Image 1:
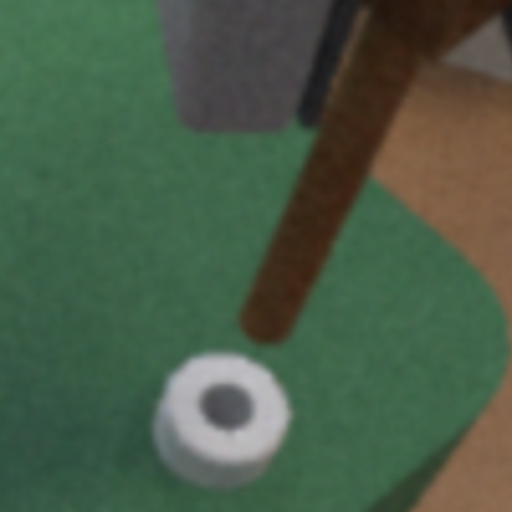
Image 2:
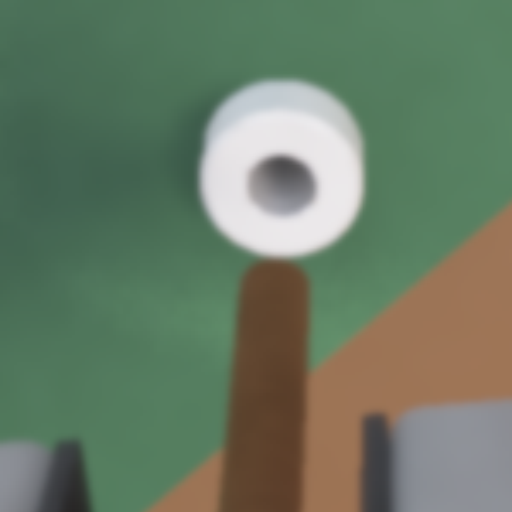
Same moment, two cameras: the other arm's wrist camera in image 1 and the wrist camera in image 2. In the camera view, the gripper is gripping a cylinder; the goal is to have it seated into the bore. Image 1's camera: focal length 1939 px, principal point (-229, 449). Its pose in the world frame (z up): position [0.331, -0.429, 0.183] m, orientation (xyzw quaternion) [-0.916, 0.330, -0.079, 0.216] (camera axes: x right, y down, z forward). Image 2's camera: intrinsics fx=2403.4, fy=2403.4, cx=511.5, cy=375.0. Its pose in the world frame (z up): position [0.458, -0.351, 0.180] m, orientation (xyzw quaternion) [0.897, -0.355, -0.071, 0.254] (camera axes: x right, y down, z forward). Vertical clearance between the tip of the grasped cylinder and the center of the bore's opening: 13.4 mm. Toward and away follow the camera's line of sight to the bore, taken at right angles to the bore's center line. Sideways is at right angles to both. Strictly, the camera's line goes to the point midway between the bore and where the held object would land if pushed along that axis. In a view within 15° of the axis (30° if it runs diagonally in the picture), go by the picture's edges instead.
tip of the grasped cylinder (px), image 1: (264, 324)
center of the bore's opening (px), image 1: (227, 406)
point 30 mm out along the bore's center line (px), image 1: (320, 201)
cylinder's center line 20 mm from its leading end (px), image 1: (333, 173)
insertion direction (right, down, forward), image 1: [0.00, 0.45, 0.89]
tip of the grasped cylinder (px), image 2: (275, 287)
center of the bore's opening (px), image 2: (281, 187)
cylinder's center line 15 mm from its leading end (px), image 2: (266, 420)
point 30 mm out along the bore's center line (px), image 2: (264, 436)
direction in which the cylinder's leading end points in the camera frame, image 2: [-0.05, -0.51, 0.86]
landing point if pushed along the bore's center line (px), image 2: (281, 187)
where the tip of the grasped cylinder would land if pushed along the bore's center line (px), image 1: (227, 406)

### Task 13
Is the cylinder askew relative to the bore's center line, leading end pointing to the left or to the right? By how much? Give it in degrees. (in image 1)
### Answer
0°

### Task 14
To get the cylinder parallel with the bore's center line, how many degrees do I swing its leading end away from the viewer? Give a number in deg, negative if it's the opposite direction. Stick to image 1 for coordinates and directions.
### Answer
0

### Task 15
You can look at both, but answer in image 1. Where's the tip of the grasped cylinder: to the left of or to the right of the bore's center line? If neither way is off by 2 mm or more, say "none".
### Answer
none

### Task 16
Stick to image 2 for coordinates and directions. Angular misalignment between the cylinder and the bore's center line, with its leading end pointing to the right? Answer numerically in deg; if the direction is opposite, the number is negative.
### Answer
0
